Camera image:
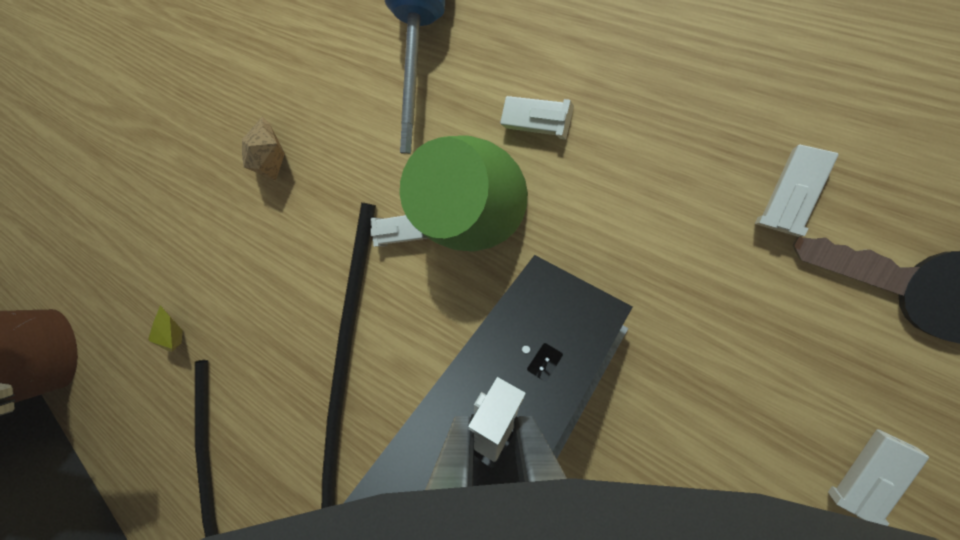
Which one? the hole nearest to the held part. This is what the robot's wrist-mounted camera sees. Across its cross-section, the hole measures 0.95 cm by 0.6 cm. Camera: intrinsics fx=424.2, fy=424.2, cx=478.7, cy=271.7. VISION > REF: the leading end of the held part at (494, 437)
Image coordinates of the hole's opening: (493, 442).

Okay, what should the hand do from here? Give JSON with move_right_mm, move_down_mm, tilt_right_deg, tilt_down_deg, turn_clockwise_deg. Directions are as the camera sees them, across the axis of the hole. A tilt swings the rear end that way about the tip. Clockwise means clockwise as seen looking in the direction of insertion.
{"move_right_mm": -0.1, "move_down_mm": 0.1, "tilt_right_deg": 0, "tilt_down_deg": 0, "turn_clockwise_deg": 4}
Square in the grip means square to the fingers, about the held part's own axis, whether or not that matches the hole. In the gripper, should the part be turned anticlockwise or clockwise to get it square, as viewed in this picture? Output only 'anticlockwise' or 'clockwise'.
anticlockwise
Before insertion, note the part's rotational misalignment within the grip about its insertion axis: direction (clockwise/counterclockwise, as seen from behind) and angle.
Clockwise, 31°
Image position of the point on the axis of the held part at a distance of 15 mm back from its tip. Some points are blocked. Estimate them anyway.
(496, 418)
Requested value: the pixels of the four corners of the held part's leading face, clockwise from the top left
(493, 413), (514, 425), (495, 462), (473, 449)
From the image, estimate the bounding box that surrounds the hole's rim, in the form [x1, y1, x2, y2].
[471, 418, 515, 469]
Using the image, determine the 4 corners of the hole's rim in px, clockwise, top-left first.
(493, 418), (515, 433), (492, 469), (471, 453)
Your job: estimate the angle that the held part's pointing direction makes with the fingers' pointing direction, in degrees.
42
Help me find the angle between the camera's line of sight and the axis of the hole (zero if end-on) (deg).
12
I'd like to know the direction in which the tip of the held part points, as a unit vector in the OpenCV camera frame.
[0.00, 0.56, 0.83]
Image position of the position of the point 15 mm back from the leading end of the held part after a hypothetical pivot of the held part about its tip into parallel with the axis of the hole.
(496, 418)
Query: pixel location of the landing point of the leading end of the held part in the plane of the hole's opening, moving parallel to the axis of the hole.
(493, 442)
